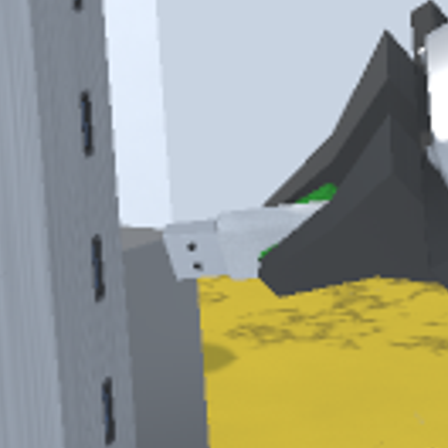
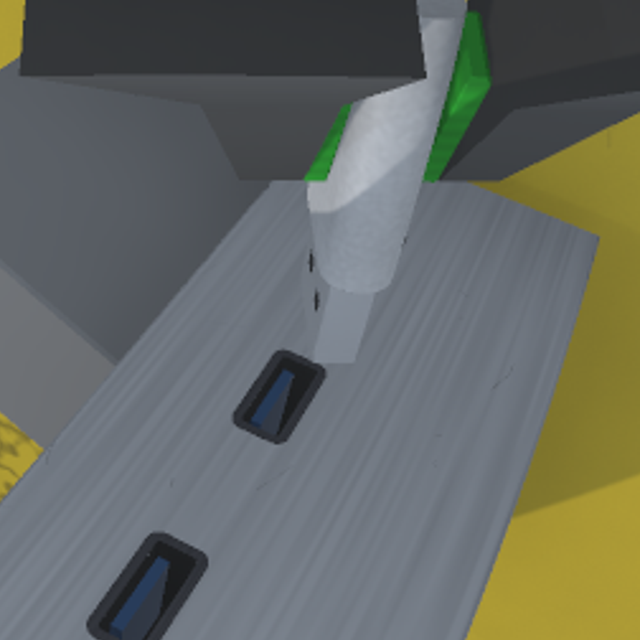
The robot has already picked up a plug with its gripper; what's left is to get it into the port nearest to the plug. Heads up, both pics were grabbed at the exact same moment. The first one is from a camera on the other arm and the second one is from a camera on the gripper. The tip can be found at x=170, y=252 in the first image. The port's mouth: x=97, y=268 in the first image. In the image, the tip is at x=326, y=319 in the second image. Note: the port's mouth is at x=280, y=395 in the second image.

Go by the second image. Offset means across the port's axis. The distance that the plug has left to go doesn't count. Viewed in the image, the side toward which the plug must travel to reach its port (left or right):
Left
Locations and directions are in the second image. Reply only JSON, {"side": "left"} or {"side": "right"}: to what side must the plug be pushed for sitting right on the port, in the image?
{"side": "left"}
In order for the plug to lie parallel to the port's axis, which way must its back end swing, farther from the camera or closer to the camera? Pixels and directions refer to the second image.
Farther
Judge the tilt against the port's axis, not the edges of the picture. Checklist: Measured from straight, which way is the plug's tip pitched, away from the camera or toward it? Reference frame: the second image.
The tip is pitched 5° away from the camera.
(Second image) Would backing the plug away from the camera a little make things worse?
No
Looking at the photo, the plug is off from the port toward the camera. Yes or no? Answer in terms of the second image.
Yes
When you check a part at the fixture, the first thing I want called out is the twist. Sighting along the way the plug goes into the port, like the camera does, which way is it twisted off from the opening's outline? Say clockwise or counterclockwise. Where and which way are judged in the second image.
counterclockwise
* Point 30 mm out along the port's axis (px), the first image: x=231, y=266
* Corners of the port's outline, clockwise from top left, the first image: x=92, y=242, x=99, y=238, x=103, y=293, x=96, y=298
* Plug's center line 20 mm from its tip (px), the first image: x=262, y=242
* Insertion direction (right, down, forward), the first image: [-0.95, 0.06, 0.31]
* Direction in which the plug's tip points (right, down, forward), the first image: [-0.94, 0.14, 0.31]
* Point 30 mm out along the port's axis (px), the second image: x=333, y=194
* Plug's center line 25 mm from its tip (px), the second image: x=374, y=128
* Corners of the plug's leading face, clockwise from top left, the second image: x=299, y=277, x=340, y=278, x=354, y=365, x=310, y=364
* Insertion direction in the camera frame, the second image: [-0.10, 0.77, 0.63]
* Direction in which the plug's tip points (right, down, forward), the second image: [-0.06, 0.72, 0.69]
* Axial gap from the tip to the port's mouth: 17.8 mm
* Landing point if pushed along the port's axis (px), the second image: x=294, y=429
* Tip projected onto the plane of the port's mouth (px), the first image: x=91, y=253
